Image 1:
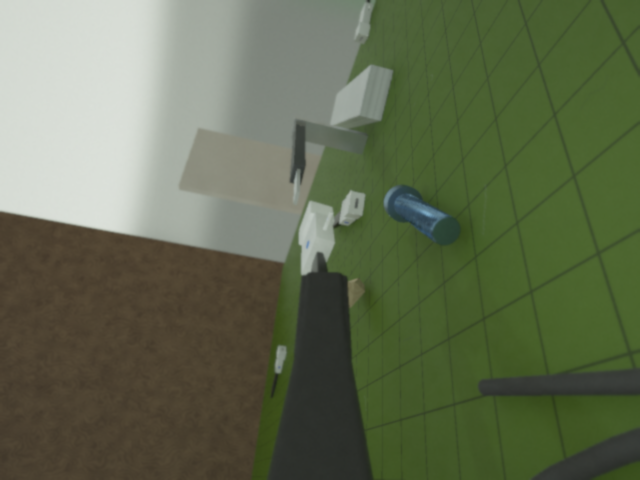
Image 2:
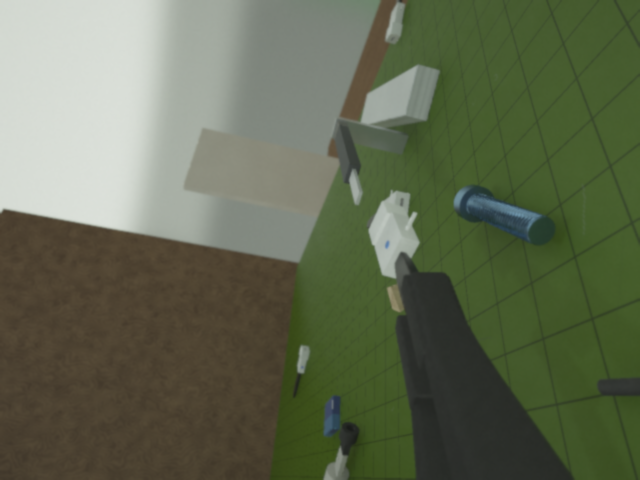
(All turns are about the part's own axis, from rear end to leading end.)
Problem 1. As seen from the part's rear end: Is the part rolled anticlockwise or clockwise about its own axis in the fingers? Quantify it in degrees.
19° clockwise
